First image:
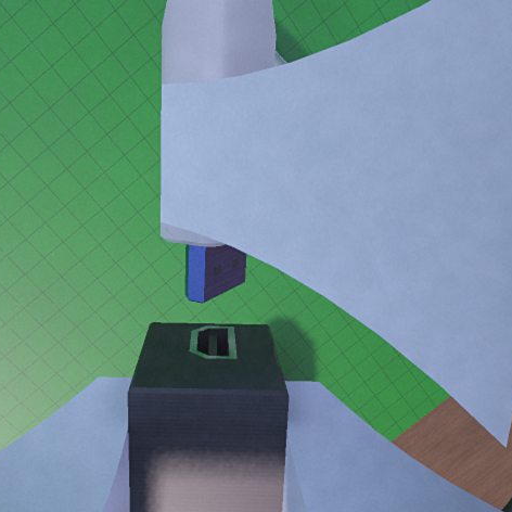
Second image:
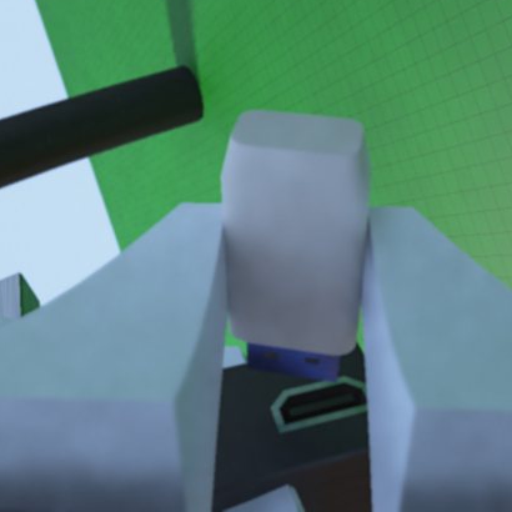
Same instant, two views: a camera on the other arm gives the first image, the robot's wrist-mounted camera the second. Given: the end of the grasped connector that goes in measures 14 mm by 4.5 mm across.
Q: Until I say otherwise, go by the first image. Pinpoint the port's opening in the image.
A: (212, 341)
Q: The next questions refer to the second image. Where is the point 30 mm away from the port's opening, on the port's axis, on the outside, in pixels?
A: (334, 263)
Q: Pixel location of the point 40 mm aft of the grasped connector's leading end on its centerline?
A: (297, 153)
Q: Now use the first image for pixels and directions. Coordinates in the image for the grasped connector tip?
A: (212, 290)
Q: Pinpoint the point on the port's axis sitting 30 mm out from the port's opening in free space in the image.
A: (216, 159)
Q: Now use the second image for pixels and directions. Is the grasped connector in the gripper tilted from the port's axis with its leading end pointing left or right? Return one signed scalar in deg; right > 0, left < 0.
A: 1
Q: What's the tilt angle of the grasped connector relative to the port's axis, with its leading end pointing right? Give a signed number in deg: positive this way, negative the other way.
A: 1
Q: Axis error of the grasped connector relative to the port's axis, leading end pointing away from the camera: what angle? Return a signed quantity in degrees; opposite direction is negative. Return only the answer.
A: 1
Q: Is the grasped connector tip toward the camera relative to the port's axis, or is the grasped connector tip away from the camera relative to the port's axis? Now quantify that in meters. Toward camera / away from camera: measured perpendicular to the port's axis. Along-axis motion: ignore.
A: Toward, 0.0019 m
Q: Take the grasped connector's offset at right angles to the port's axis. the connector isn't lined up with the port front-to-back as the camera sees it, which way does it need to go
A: back, away from the camera
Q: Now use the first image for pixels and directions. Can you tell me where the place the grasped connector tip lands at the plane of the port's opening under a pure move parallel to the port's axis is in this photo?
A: (211, 351)
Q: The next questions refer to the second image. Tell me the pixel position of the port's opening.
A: (322, 401)
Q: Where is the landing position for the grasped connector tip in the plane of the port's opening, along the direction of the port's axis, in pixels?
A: (291, 408)
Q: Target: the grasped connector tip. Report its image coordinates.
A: (294, 365)
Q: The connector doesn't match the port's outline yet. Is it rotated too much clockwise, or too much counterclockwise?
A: It's rotated too much clockwise.
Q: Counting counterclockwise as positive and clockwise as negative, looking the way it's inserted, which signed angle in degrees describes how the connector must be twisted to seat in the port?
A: 28°
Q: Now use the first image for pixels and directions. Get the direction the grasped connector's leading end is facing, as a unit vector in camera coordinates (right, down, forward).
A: [-0.03, 0.94, 0.33]
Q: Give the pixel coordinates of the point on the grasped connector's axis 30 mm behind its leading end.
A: (219, 88)
